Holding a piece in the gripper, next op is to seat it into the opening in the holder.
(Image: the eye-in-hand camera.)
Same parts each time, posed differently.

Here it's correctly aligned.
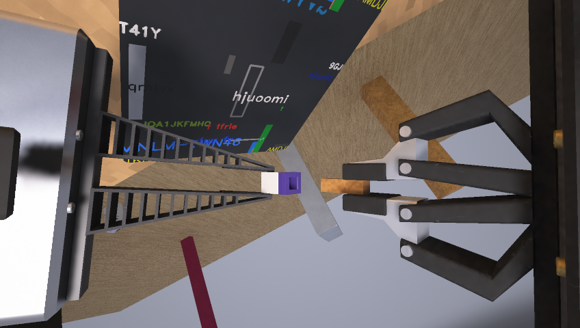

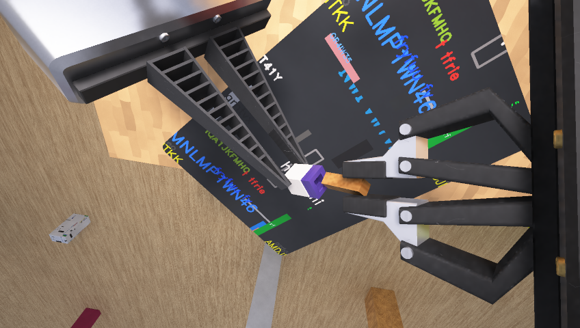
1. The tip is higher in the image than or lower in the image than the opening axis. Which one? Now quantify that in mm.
2 mm higher
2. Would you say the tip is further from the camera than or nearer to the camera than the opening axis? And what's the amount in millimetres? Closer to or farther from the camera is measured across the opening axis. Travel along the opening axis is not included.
2 mm further
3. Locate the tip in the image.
[327, 180]
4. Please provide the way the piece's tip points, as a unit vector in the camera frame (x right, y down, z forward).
[-0.61, -0.10, 0.78]

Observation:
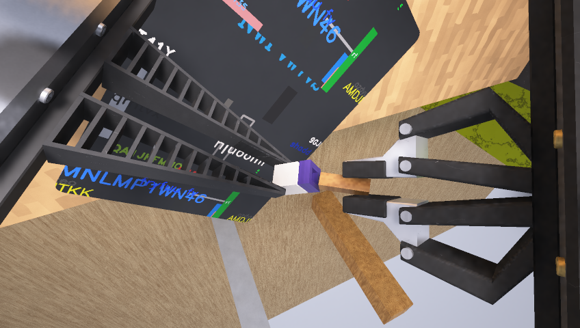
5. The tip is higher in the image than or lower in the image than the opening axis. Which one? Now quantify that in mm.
3 mm lower
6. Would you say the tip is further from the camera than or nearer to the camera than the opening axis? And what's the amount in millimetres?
2 mm nearer
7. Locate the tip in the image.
[320, 180]
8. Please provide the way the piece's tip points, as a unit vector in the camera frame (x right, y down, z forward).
[-0.96, -0.13, 0.24]

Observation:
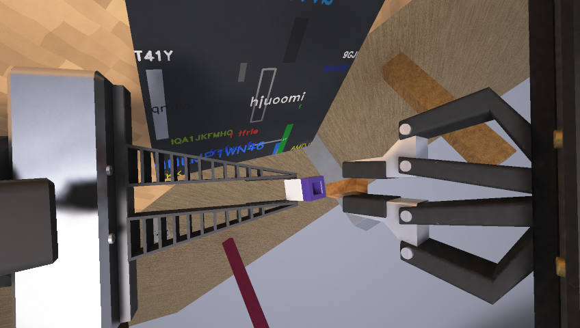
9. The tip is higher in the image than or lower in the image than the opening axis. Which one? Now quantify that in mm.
2 mm lower
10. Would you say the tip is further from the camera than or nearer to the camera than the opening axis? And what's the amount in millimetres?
1 mm nearer
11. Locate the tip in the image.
[331, 191]
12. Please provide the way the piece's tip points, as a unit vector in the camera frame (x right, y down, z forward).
[-0.45, 0.21, 0.87]
